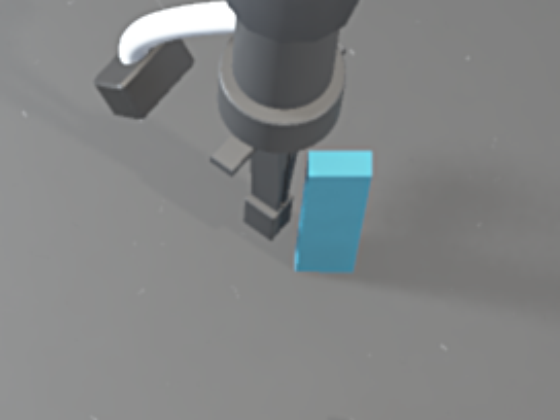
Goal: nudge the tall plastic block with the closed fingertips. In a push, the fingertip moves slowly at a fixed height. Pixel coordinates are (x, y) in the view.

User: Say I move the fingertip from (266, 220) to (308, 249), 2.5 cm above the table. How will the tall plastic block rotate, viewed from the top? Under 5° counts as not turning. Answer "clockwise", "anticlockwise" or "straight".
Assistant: anticlockwise
